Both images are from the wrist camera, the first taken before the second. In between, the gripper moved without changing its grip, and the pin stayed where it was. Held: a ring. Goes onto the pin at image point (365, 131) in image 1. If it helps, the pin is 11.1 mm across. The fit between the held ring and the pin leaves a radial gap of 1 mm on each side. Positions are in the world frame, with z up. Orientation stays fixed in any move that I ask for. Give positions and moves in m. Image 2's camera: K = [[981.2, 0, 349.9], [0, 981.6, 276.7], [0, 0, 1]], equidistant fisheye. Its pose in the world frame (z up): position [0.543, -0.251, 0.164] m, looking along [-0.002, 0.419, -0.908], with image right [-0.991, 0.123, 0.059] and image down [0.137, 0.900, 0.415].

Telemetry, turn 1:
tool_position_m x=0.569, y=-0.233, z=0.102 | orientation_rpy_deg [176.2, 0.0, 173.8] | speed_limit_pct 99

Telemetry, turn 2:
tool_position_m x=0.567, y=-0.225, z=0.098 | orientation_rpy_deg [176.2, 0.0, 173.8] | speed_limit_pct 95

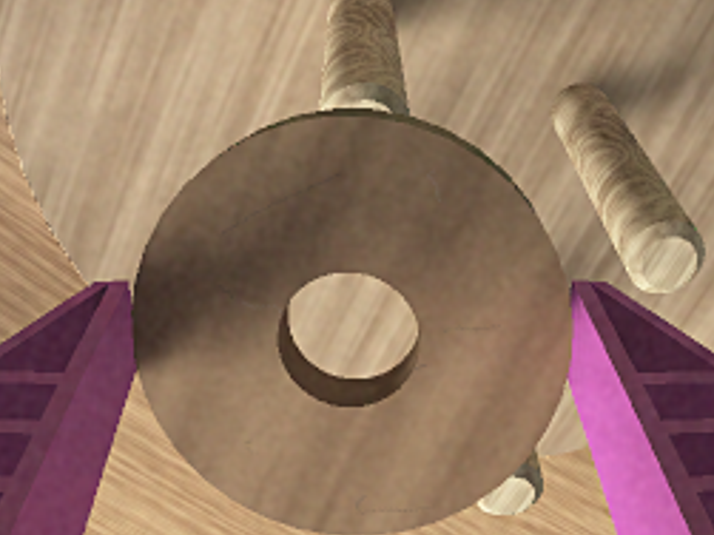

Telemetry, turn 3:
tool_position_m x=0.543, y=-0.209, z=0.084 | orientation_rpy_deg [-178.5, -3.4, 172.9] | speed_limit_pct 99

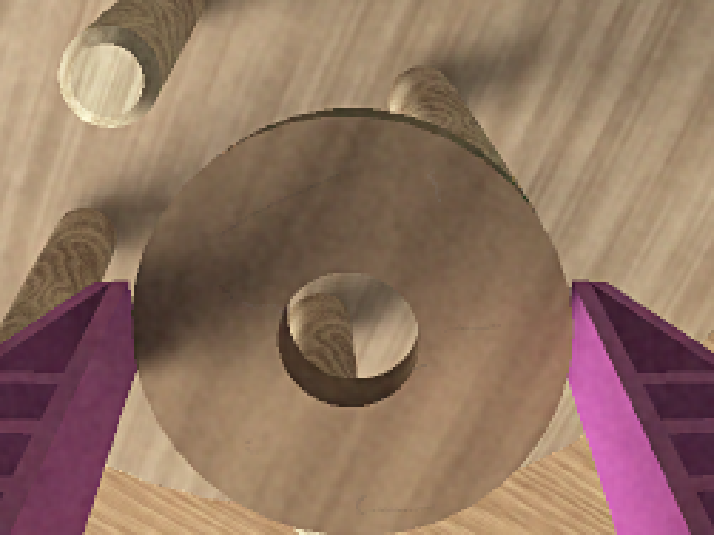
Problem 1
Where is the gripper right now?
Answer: x=0.543, y=-0.209, z=0.084
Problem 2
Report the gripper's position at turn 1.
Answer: x=0.569, y=-0.233, z=0.102
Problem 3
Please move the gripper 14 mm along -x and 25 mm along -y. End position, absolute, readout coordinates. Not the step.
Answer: x=0.529, y=-0.234, z=0.084
